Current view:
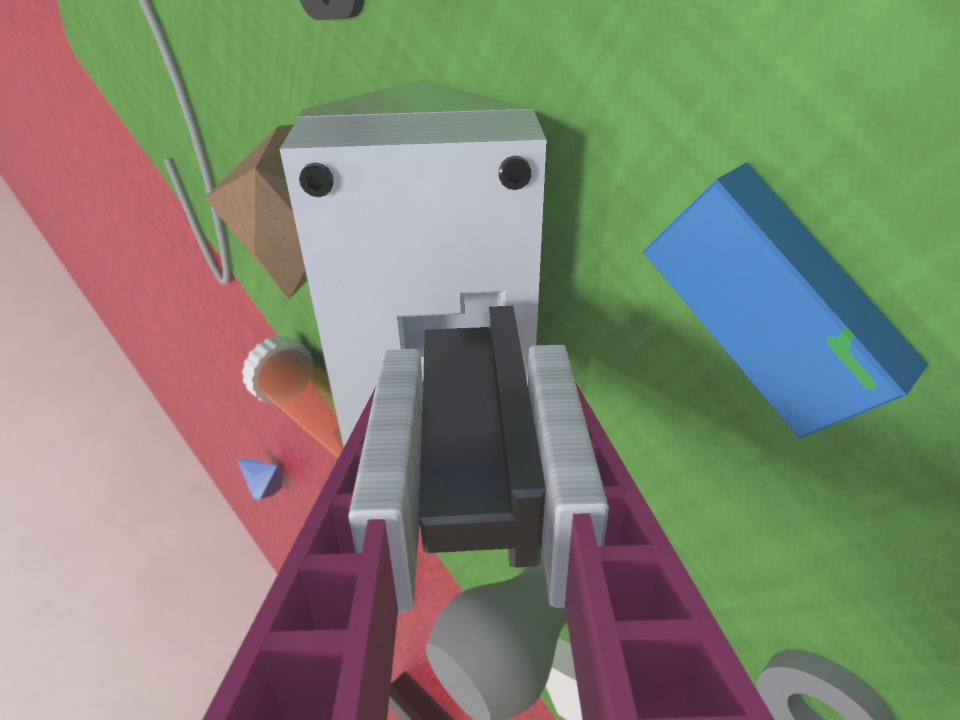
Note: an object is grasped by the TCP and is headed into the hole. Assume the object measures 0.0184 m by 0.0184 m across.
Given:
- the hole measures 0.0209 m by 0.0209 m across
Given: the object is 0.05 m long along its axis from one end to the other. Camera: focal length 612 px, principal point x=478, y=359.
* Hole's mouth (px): x=452, y=338
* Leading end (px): x=469, y=341
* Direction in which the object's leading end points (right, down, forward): [-0.05, -0.61, 0.79]
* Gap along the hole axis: 1.9 mm
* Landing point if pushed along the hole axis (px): x=468, y=336
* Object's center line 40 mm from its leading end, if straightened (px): x=479, y=486
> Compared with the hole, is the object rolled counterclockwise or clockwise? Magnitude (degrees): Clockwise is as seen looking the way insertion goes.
0.0°
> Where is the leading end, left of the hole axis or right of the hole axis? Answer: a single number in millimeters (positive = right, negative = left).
3.5
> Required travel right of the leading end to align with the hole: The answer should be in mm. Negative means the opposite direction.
-3.5
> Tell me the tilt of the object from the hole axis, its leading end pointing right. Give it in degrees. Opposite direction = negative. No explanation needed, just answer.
0.0
